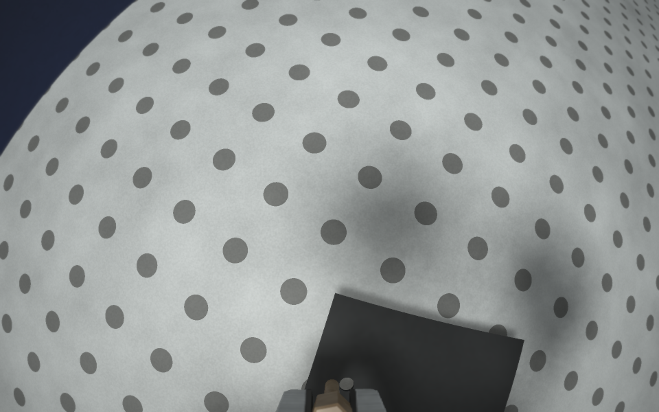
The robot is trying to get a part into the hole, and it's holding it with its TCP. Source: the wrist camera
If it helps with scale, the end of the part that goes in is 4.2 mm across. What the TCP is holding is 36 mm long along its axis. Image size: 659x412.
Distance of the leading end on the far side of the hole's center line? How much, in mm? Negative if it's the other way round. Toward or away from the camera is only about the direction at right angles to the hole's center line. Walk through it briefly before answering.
Leading end at (332, 385), hole at (346, 384)
Gap along the axis ≈ 5.0 mm
Pushed straight in, it lands at (331, 381)
Its miss has a component of 7.5 px nearer to the camera
Scale that way ≈ 2.92 px/mm
Offset = 7.5 / 2.92 = 2.6 mm
=> -2.6
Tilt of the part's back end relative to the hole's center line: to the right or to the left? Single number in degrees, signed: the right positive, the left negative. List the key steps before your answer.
Leading end at (332, 385)
20 mm back along its center line: (331, 403)
If it were straight, that would be at (337, 406)
The difference has a component of 4.6 px to the left
At about 4.1 px/mm, that's 4.6 / 4.1 = 1.1 mm
Its back end leans asin(1.1 / 20) = 3° that way, so its leading end points to the right
=> -3
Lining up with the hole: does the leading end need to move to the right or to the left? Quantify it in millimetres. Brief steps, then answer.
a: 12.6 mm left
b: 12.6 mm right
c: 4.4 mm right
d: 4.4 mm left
Leading end at (332, 385), hole at (346, 384)
Gap along the axis ≈ 5.0 mm
Pushed straight in, it lands at (331, 381)
Its miss has a component of 14.0 px to the left
Scale that way ≈ 3.16 px/mm
Offset = 14.0 / 3.16 = 4.4 mm
=> c
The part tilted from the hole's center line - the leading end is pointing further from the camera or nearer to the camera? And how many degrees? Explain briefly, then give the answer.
Leading end at (332, 385)
20 mm back along its center line: (331, 403)
If it were straight, that would be at (337, 406)
The difference has a component of 4.4 px nearer to the camera
At about 3.69 px/mm, that's 4.4 / 3.69 = 1.2 mm
Its back end leans asin(1.2 / 20) = 3° that way, so its leading end points further from the camera
=> 3 degrees further
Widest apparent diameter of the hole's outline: 15 px
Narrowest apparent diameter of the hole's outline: 14 px
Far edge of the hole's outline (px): (349, 390)
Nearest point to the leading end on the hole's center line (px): (348, 388)
